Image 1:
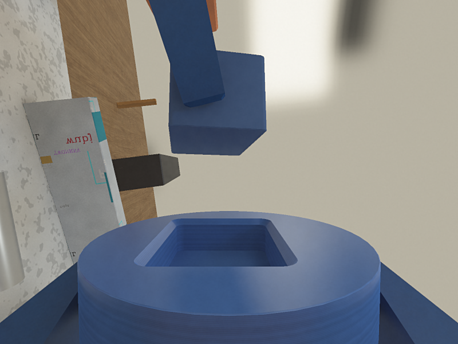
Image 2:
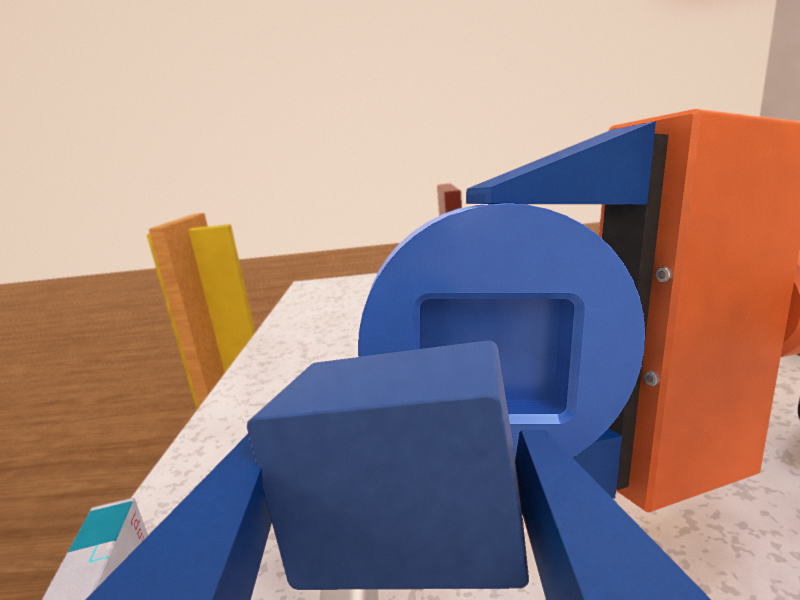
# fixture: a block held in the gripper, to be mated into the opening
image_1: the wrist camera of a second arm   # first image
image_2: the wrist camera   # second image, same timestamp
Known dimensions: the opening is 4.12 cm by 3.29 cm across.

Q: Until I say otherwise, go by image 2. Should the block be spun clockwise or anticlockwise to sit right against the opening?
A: clockwise

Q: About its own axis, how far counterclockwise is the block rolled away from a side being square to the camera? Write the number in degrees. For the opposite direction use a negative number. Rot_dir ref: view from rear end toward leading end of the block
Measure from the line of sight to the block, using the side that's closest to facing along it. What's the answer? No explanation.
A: 28.6

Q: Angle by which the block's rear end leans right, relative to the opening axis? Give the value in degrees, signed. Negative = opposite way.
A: -10.7

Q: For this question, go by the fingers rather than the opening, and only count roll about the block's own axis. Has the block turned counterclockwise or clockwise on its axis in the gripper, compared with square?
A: counterclockwise

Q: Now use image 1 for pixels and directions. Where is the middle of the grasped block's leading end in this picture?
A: (211, 143)

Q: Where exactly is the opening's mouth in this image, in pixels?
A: (219, 235)

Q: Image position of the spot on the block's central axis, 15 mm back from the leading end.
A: (212, 106)

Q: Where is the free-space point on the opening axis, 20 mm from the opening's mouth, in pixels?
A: (219, 168)

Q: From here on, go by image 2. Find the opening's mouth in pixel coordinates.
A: (496, 360)

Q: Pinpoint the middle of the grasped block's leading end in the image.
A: (411, 422)

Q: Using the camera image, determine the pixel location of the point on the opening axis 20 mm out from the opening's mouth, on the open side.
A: (515, 390)

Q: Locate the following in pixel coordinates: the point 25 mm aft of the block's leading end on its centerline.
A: (385, 497)

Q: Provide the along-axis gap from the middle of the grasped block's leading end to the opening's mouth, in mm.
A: 28.6 mm

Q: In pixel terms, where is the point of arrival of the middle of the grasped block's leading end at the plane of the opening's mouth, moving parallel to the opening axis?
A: (408, 373)

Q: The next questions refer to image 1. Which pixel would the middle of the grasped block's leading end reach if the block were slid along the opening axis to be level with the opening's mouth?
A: (212, 217)
